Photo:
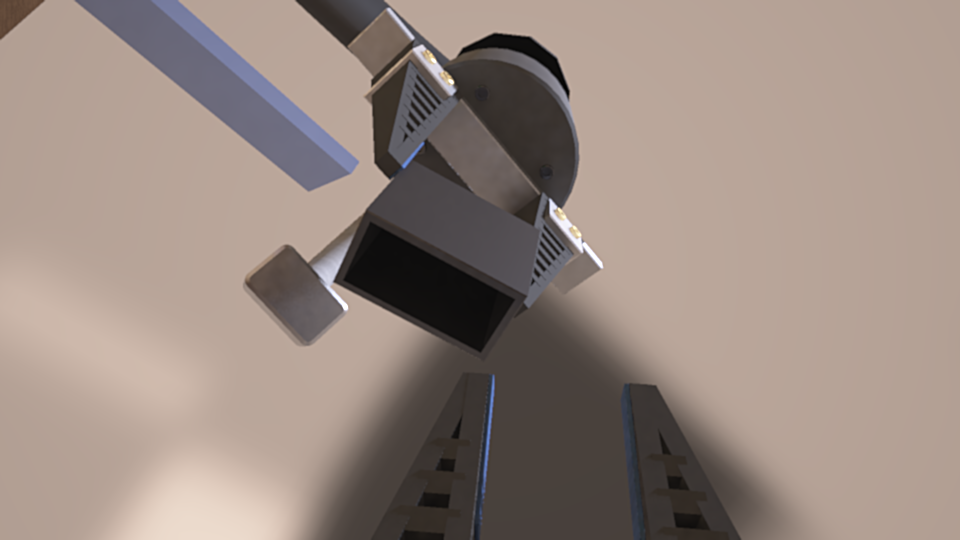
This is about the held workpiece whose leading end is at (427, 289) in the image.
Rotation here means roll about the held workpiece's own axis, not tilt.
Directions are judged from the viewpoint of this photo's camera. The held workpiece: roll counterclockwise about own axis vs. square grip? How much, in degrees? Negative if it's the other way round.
22

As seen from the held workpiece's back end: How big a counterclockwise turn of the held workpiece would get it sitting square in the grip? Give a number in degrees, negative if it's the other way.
22

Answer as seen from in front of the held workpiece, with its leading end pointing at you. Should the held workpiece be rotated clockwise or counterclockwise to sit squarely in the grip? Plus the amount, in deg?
22° clockwise
